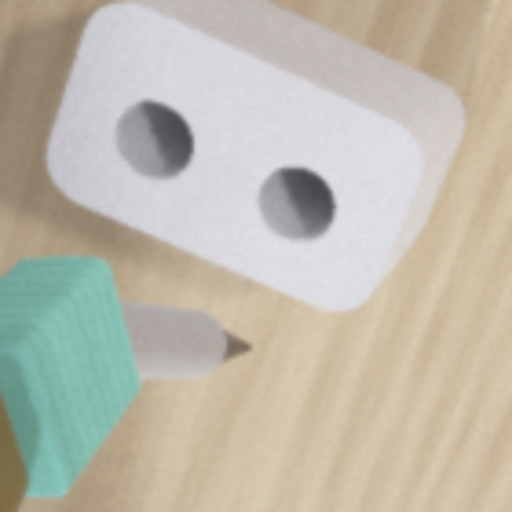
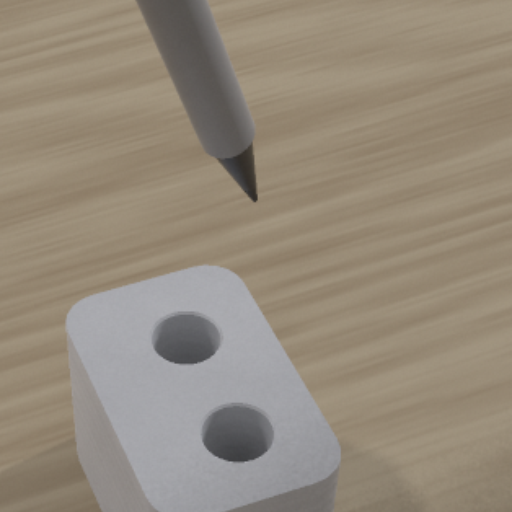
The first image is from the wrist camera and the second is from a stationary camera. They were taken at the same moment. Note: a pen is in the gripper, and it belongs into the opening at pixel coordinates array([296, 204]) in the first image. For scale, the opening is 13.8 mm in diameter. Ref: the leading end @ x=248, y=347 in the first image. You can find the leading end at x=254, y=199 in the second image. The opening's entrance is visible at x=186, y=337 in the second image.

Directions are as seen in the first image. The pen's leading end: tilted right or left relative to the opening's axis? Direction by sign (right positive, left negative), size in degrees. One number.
0
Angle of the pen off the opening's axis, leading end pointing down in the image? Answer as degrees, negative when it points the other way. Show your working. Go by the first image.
Leading end at x=248, y=347
30 mm back along its center line: x=168, y=342
If it were straight, that would be at x=173, y=426
The difference has a component of 77.5 px up in the image
At about 6.68 px/mm, that's 77.5 / 6.68 = 11.6 mm
Its tail end leans asin(11.6 / 30) = 23° that way, so its leading end points down in the image
So: 23
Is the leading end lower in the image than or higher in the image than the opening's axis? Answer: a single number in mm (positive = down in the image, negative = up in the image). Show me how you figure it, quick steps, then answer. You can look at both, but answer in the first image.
Leading end at x=248, y=347, opening at x=296, y=204
Gap along the axis ≈ 25.4 mm
Pushed straight in, it lands at x=297, y=296
Its miss has a component of 93.2 px down in the image
Scale that way ≈ 5.35 px/mm
Offset = 93.2 / 5.35 = 17.4 mm
So: 17.4
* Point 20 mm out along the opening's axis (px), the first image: x=257, y=235
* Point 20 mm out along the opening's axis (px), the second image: x=186, y=263
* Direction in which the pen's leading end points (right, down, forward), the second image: [0.29, 0.34, 0.89]
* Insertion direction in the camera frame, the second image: [0.02, 0.61, 0.79]
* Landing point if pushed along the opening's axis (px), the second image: x=249, y=295
